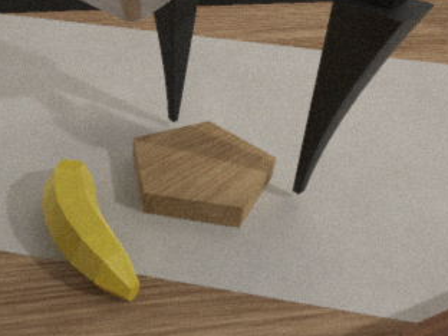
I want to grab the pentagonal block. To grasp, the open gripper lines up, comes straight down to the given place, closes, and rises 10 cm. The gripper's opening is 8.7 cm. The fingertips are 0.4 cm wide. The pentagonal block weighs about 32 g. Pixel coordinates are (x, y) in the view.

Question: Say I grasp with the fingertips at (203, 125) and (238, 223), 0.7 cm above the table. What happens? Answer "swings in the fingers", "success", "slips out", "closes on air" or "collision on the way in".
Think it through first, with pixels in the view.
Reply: Way in: clear.
The fingers overlap it by 0.6 cm from their tips.
Width at the pads: 7.7 cm
Once gripped, the pads press on it about 10° from head-on.
Weight: about 32 g
Center of mass: (199, 170), 1.0 cm horizontally from the middle of where it's gripped
The pads can hold that.
Answer: success
